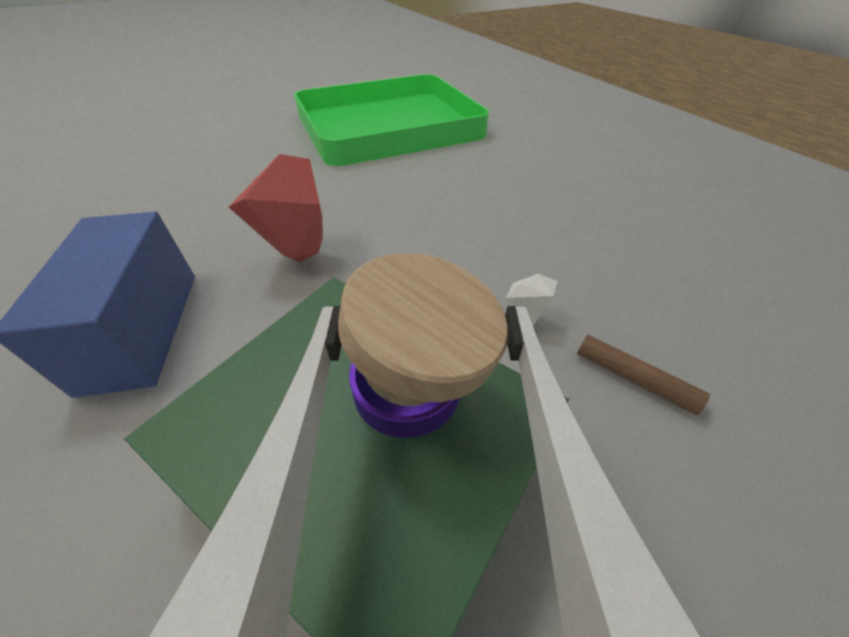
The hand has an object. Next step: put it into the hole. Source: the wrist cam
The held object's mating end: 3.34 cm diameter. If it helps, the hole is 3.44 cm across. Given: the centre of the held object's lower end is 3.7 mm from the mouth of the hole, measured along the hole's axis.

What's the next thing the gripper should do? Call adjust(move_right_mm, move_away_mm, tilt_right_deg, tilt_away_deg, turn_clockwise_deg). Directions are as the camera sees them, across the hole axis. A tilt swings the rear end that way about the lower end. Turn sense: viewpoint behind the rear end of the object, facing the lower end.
adjust(0.0, 1.9, -15, 1, 0)

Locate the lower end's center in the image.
(405, 367)

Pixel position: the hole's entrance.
(405, 369)

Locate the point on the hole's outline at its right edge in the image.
(456, 366)

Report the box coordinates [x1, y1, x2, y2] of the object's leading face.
[363, 334, 446, 405]

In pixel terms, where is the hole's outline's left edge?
(354, 373)

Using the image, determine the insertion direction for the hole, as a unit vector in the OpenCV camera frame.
[0.00, 0.68, 0.73]

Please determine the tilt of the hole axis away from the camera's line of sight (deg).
35°

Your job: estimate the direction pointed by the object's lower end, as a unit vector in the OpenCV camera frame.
[-0.26, 0.66, 0.71]

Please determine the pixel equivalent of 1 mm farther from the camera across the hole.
2.4

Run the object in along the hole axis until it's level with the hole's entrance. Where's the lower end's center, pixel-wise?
(406, 374)

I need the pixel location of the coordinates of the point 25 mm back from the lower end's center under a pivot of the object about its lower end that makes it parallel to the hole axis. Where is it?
(402, 315)

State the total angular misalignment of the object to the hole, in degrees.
15°
